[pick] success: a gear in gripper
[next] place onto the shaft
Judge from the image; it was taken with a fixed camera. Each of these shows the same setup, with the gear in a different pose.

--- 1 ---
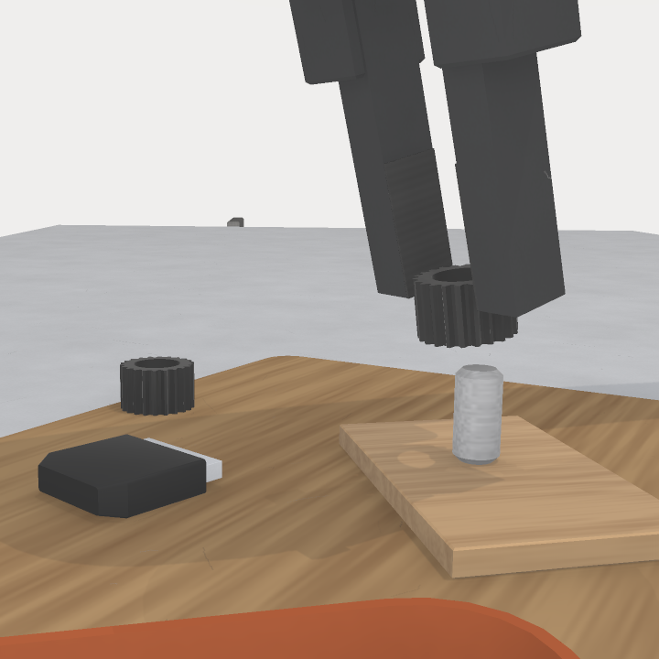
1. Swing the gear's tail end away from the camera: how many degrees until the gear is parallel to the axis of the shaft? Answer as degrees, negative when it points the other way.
6
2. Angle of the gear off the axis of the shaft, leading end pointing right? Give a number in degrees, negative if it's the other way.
6

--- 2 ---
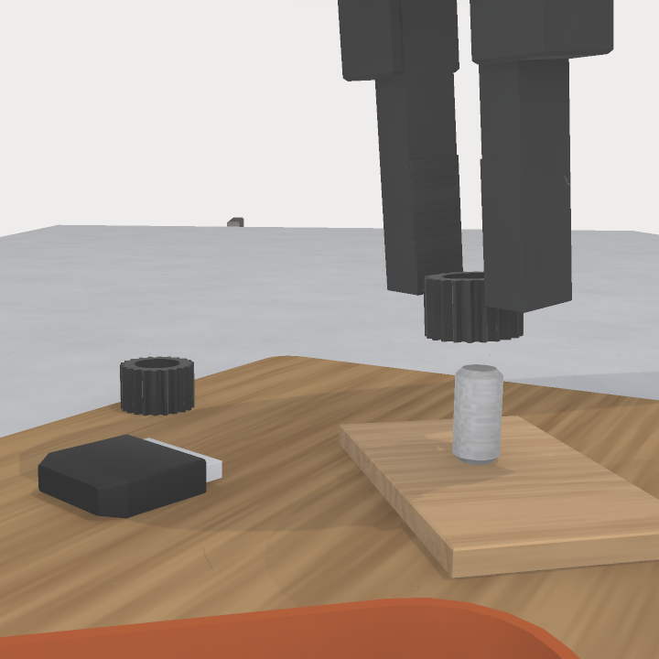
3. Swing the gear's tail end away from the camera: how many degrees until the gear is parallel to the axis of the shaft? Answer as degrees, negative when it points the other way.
0
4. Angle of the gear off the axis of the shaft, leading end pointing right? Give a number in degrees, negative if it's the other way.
3

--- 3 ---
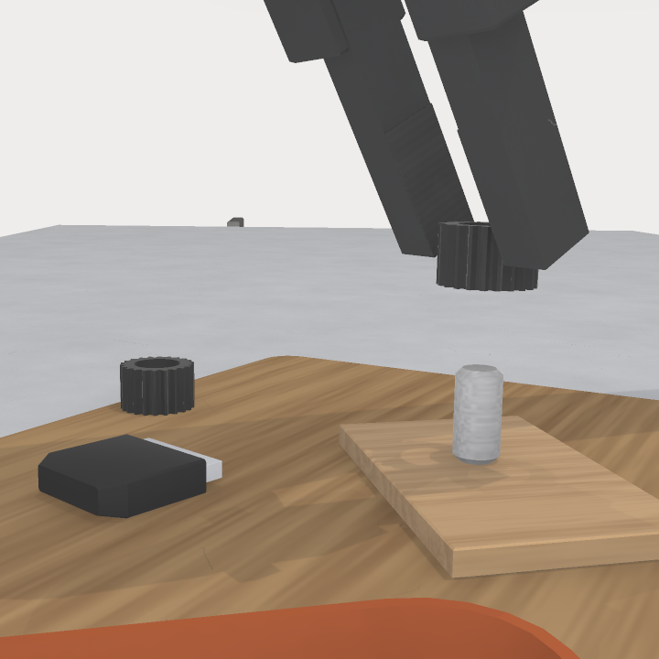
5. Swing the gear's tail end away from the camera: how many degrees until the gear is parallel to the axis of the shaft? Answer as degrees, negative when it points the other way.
0
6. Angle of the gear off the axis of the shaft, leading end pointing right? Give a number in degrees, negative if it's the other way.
0
